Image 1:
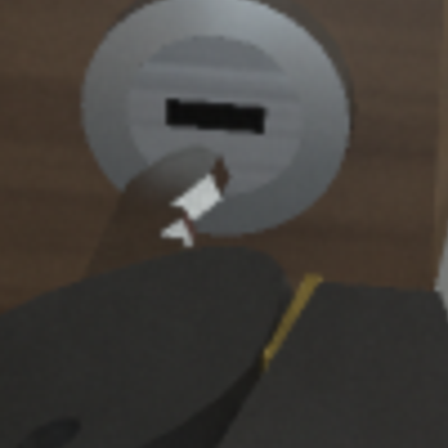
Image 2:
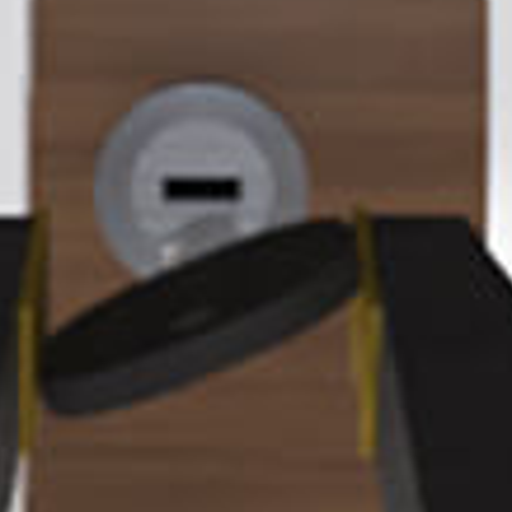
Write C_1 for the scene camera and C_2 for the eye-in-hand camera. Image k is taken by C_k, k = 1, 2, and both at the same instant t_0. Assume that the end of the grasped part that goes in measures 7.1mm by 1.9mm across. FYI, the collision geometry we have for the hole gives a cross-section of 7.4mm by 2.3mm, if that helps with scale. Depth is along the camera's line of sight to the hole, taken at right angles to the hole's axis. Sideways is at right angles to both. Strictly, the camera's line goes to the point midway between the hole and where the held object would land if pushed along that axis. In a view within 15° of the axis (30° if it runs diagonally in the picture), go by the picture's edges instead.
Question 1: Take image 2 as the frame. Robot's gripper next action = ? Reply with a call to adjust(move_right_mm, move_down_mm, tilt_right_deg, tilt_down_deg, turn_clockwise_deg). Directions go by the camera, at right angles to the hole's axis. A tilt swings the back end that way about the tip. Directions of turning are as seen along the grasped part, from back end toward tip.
adjust(0.0, -1.4, 0, 0, 23)

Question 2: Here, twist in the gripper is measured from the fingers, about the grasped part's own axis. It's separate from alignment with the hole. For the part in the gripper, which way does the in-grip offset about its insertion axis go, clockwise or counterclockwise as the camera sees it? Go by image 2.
counterclockwise

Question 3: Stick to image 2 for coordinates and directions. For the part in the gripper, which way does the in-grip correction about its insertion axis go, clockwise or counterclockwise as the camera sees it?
clockwise
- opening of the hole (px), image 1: [215, 116]
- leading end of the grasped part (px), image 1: [188, 159]
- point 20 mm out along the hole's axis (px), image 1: [159, 245]
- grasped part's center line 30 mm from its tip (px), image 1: [91, 382]
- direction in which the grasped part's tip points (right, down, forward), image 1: [0.03, -0.37, 0.93]
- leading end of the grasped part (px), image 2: [201, 227]
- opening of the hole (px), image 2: [201, 189]
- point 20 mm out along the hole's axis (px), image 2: [200, 234]
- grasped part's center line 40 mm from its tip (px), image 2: [200, 344]
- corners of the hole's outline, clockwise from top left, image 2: [161, 177], [241, 177], [241, 201], [161, 201]
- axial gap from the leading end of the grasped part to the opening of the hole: 10 mm
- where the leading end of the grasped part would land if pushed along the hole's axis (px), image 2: [201, 204]
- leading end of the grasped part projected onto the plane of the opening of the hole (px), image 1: [215, 98]
